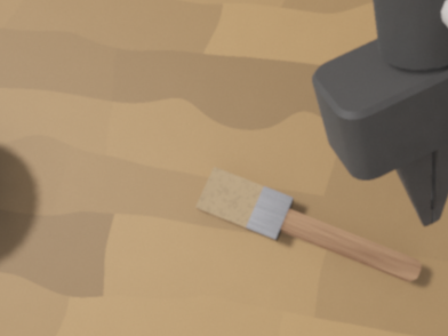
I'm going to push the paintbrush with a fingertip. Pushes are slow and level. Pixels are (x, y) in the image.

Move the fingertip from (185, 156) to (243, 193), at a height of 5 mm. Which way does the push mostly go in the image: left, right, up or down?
right

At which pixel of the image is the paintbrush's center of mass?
(293, 223)

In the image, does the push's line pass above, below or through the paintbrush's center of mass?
Through it

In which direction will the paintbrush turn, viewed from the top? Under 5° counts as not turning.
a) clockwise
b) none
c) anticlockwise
b
